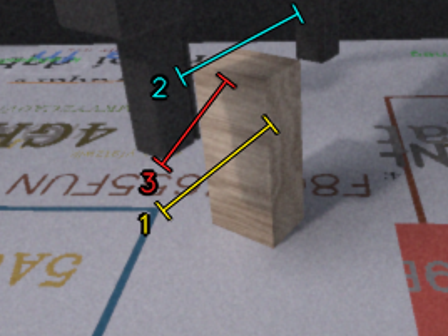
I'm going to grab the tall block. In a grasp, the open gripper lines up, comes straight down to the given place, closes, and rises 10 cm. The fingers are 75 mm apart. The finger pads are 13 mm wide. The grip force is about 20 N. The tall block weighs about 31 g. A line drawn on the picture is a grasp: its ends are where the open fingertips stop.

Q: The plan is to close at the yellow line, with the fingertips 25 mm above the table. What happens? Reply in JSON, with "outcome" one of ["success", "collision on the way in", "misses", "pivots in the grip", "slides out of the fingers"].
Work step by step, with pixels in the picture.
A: Open fingertips: (163, 210) and (270, 124)
Way in: clear.
The fingers overlap it by 46 mm from their tips.
Width at the pads: 22 mm
Once gripped, the pads press on it head-on.
Weight: about 31 g
Center of mass: (253, 148), 14 mm horizontally from the middle of where it's gripped
The pads can hold that.
Answer: {"outcome": "success"}
